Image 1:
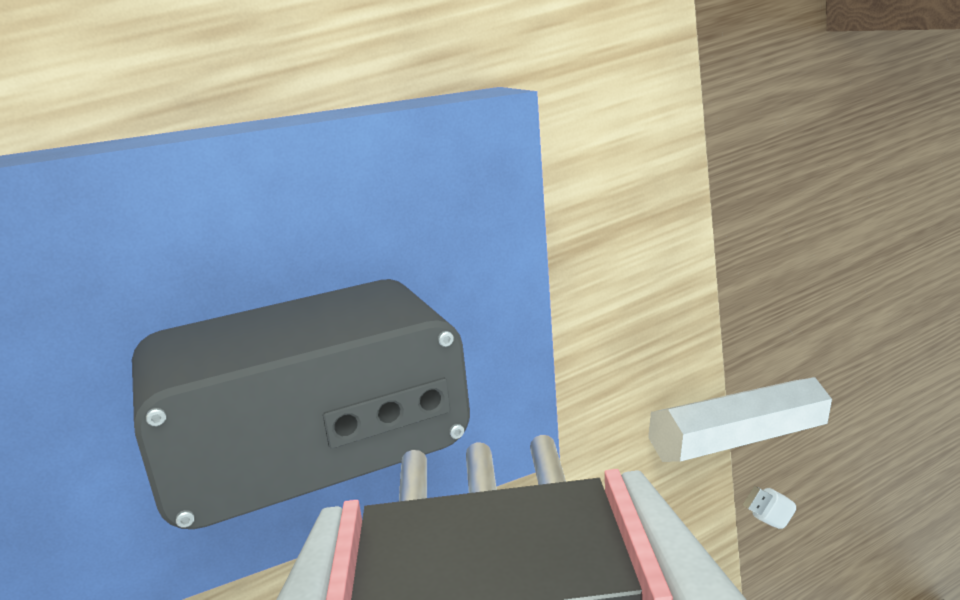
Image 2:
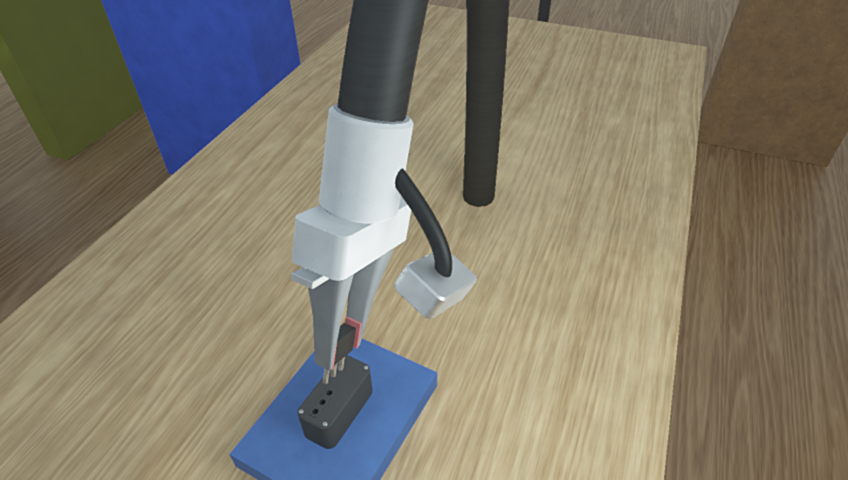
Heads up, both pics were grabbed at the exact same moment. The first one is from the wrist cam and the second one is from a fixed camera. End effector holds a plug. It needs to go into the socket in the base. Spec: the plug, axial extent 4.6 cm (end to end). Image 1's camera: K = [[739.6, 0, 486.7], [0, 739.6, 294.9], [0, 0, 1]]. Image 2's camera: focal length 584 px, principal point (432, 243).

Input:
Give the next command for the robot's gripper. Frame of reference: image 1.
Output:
Tilt the plug's back end 21° to the right, pivoting on its tip. Shift the plug 2.2 mm to the right and 22.0 mm toward the bottom of the picture. Then push it straight in.
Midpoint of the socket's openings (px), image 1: (390, 413)
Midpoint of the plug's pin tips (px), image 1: (478, 453)
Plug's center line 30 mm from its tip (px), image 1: (490, 562)
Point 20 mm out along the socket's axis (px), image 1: (415, 448)
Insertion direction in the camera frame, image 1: [-0.42, -0.29, 0.86]
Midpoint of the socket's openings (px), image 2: (322, 401)
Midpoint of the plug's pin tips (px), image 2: (332, 375)
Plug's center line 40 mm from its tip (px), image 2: (337, 339)
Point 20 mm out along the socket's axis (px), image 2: (319, 390)
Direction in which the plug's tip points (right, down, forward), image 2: [-0.18, 0.89, 0.42]
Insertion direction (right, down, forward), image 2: [0.00, 0.72, 0.69]
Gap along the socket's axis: 62.4 mm
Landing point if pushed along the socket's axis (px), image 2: (340, 410)
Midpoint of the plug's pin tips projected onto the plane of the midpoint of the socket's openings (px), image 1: (378, 339)
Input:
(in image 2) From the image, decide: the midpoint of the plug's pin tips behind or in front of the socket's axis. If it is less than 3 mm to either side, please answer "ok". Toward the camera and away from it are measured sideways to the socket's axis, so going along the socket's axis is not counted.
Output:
In front
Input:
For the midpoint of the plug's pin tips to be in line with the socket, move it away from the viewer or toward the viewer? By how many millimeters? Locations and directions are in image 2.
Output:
Away, 15.9 mm
